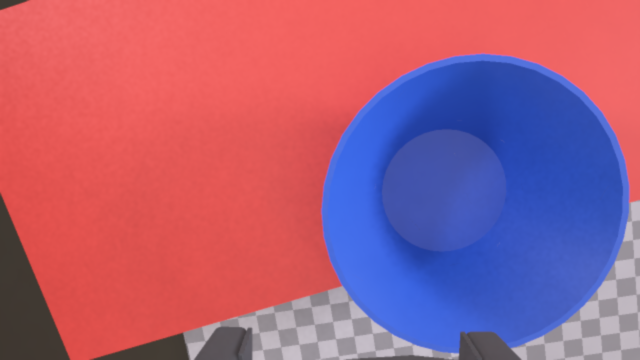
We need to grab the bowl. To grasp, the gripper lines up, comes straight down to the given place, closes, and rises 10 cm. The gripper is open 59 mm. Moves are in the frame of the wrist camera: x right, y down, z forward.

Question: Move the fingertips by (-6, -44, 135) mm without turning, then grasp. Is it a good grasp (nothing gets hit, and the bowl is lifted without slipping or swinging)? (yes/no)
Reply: no
